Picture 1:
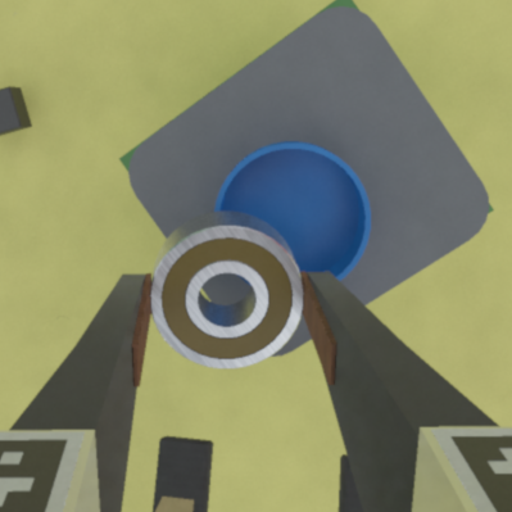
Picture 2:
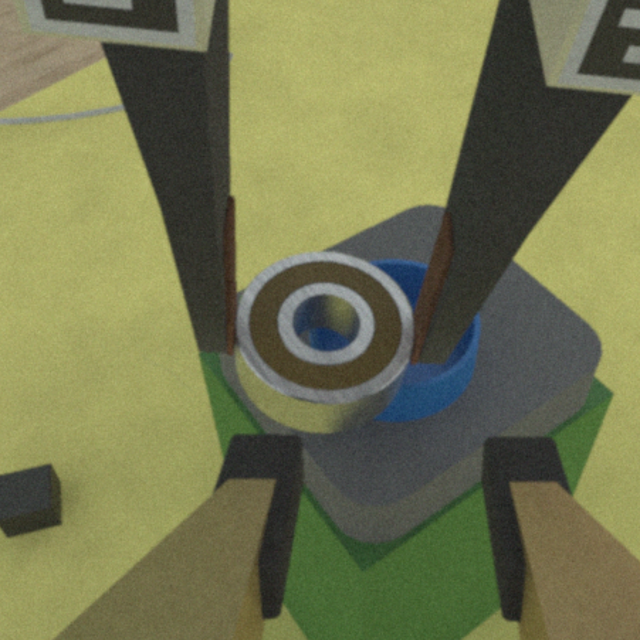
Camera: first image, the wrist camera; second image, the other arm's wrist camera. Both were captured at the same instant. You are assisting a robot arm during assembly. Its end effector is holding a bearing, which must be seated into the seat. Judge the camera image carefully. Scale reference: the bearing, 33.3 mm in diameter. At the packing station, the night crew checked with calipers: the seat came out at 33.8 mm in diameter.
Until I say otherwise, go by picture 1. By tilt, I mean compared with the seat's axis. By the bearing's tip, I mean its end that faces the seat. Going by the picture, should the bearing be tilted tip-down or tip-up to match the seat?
tip-down
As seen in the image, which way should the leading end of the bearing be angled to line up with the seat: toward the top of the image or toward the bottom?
bottom
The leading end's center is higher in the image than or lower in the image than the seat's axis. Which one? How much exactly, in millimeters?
13 mm lower
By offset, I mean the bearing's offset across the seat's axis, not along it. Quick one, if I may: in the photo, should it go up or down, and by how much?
Up, 13 mm
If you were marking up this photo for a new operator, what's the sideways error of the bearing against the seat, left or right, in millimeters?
Left, 15 mm
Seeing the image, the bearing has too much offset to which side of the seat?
The left
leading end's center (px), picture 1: (224, 280)
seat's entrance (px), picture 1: (291, 221)
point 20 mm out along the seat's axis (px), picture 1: (293, 236)
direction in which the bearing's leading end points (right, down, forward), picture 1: [0.01, -0.29, 0.96]
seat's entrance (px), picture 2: (395, 319)
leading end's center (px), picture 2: (321, 355)
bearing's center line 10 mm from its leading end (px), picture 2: (325, 328)
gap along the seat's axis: 5 mm
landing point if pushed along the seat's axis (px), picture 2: (322, 370)
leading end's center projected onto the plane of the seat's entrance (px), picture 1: (226, 275)
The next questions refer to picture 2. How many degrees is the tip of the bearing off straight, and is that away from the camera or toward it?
8°, away from the camera
